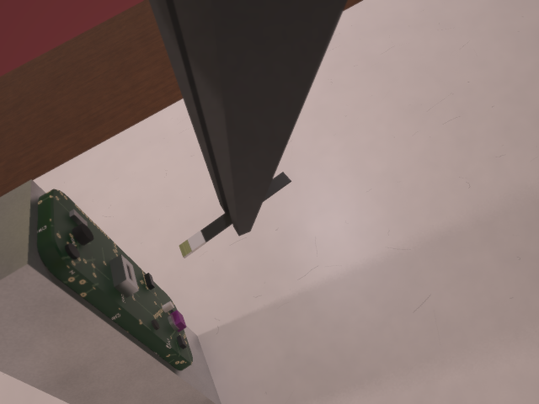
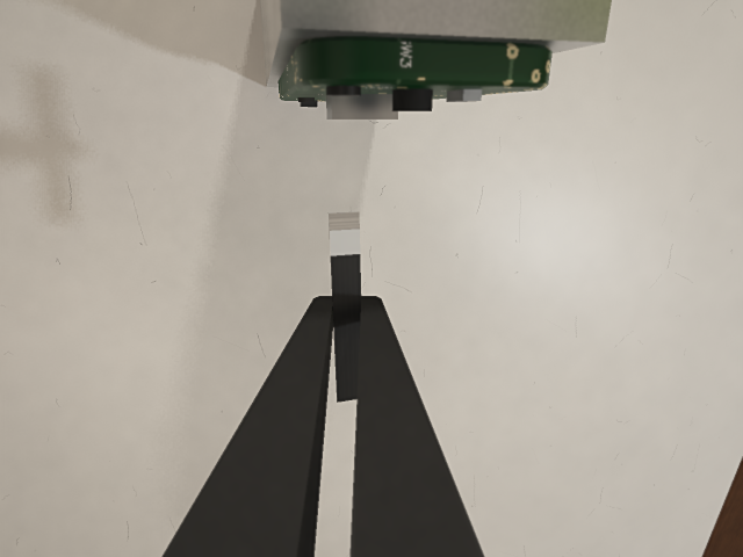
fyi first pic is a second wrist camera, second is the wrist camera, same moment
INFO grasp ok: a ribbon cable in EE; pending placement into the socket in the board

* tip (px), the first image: (181, 252)
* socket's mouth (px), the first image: (129, 272)
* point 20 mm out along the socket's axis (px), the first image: (176, 243)
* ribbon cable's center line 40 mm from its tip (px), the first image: (268, 189)
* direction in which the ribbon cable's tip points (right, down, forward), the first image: [-0.81, 0.58, -0.02]
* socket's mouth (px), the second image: (361, 119)
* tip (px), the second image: (343, 212)
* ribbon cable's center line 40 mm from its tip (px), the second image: (349, 369)
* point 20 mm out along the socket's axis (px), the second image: (362, 211)
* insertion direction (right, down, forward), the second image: [0.00, -0.94, -0.35]
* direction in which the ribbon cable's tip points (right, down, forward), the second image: [-0.02, -0.97, -0.26]
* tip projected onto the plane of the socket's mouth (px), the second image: (342, 119)
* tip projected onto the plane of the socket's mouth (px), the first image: (133, 281)
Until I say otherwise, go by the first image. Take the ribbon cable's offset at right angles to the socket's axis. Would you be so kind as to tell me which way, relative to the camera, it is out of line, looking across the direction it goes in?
Toward the camera
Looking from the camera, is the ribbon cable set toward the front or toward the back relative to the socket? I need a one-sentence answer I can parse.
It is set toward the front.
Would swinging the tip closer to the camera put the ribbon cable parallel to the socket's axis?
yes
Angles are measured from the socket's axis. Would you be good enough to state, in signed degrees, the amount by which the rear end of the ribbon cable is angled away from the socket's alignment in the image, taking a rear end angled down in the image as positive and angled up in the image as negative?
-4°
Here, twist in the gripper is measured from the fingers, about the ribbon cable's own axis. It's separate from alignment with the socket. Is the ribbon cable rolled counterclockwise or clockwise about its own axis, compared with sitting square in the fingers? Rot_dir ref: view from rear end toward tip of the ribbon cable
clockwise
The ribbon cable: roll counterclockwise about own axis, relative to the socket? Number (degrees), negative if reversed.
-2
